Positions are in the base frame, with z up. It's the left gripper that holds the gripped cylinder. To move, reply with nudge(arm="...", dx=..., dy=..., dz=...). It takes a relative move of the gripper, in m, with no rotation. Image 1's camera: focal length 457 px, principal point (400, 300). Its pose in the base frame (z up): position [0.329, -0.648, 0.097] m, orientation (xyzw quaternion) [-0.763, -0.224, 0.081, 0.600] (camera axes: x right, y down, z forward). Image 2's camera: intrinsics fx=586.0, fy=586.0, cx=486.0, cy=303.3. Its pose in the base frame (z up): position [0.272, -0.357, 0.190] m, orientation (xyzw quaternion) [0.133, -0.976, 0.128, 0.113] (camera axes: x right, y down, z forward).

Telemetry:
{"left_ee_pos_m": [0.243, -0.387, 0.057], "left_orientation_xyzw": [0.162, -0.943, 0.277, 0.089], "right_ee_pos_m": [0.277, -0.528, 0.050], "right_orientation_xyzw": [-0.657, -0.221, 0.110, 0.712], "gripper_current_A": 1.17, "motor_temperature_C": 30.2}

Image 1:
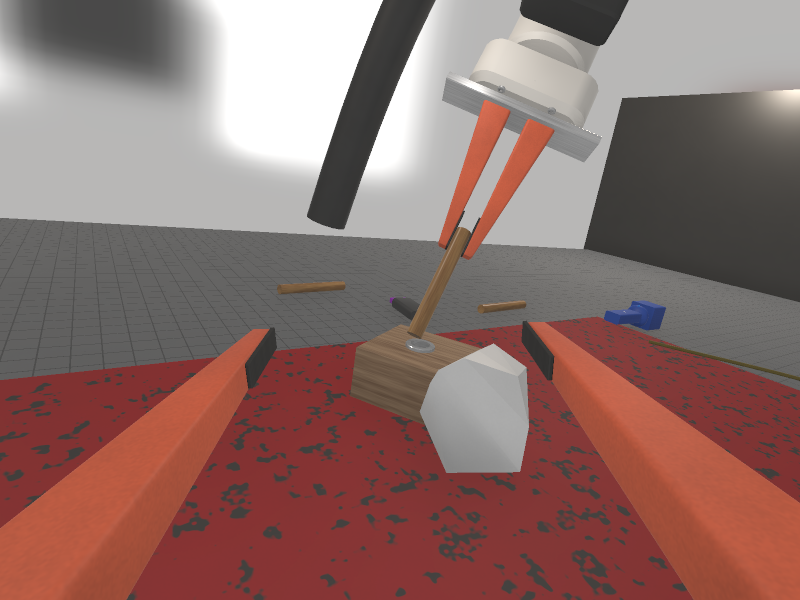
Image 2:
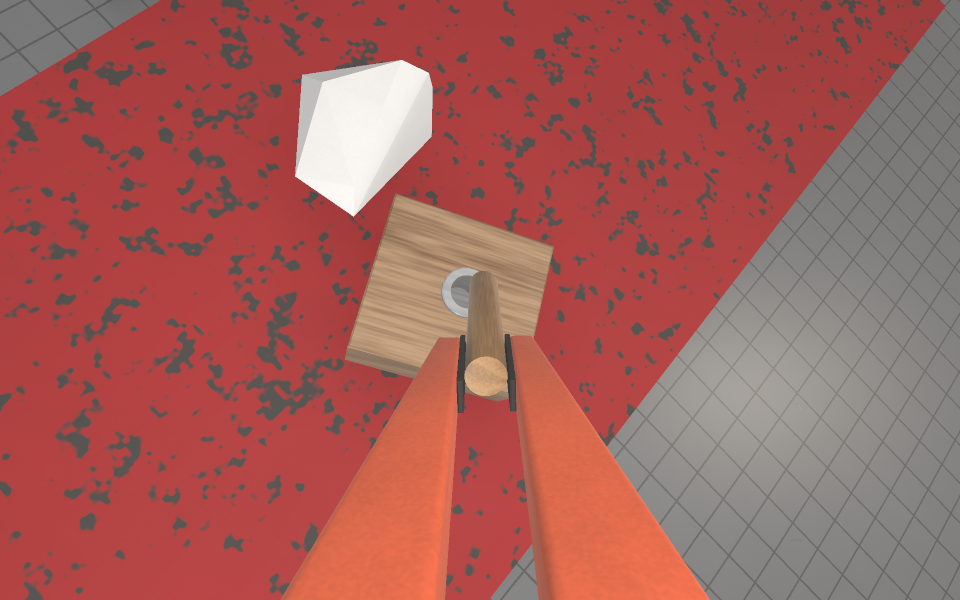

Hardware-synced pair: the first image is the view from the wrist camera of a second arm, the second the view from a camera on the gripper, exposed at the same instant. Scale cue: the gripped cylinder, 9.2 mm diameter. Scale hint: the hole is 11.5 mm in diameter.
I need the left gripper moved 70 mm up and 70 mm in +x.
nudge(arm="left", dx=0.070, dy=0.000, dz=0.070)
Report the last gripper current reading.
1.17 A
